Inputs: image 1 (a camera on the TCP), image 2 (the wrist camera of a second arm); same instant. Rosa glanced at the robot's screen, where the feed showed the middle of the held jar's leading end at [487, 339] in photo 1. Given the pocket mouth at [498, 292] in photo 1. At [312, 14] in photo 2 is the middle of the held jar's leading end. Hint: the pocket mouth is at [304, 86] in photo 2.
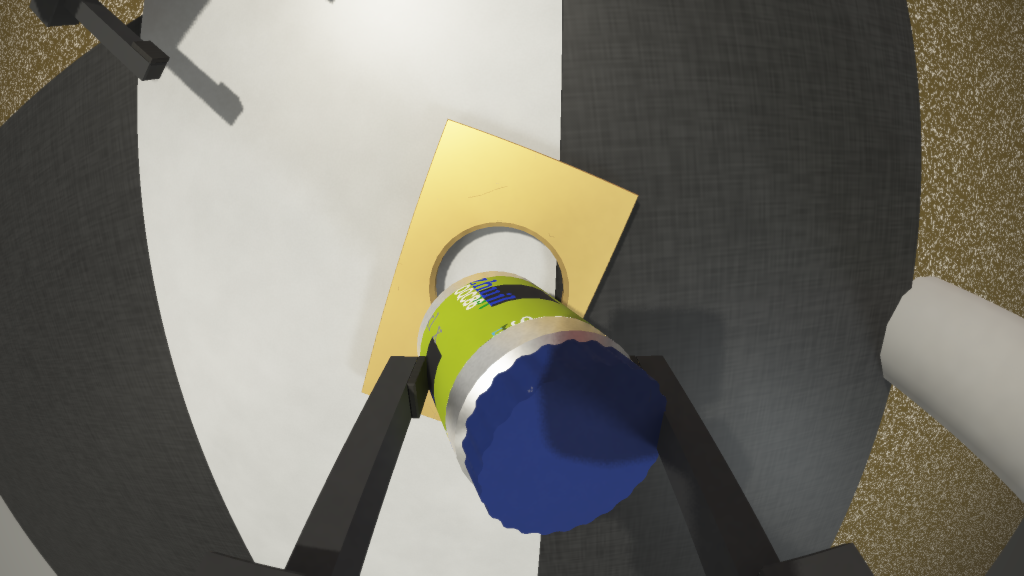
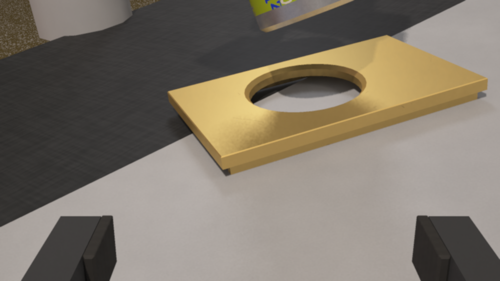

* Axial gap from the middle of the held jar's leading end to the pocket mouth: 33 mm
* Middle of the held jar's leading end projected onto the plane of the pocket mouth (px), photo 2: [317, 82]
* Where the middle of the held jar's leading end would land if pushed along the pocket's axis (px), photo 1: [492, 307]
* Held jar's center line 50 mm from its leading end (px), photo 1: [548, 417]
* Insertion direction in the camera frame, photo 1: [0.00, -0.33, 0.94]
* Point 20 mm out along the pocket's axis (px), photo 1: [496, 309]

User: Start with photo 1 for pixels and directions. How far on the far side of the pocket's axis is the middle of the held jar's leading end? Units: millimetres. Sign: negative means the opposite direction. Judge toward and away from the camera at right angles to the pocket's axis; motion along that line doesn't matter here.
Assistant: 7

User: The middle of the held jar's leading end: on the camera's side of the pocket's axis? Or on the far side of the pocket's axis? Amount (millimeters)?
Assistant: Far side, 7 mm
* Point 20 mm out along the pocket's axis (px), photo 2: [301, 45]

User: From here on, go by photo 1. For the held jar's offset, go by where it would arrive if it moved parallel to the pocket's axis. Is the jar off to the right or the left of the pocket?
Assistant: It's off to the left.

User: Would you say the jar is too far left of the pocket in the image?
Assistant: Yes
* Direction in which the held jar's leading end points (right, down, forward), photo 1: [-0.36, -0.32, 0.88]

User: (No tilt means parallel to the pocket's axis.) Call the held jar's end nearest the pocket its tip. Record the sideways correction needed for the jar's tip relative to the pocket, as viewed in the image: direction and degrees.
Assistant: Right, 21°

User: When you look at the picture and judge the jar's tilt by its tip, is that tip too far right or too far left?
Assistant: The tip is too far left.
